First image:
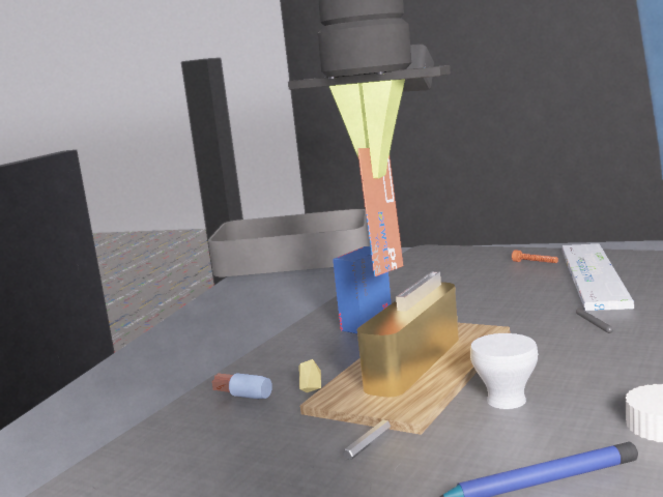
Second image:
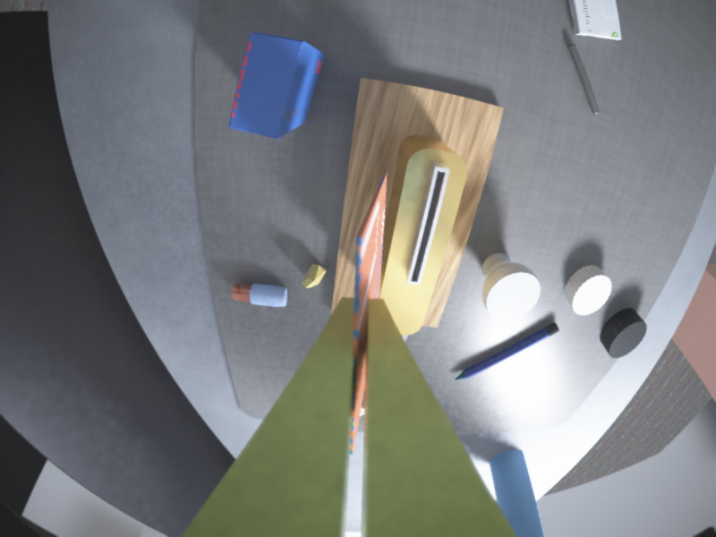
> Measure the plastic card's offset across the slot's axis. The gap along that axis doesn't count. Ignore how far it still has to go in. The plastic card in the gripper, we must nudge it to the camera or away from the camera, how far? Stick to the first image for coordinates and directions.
To the camera, 7.7 mm.
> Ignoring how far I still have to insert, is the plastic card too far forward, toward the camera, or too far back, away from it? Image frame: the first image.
It's too far back.
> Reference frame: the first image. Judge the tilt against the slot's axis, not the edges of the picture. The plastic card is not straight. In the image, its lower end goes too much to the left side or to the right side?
right
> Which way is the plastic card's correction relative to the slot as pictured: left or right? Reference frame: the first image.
Right
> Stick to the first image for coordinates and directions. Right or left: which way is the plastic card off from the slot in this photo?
It's off to the left.
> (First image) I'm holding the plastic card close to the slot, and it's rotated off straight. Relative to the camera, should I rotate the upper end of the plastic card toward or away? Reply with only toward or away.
toward
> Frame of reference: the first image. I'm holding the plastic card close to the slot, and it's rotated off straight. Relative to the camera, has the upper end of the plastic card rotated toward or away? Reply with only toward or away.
away
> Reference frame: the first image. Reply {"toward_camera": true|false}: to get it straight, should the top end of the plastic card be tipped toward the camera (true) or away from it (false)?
{"toward_camera": true}
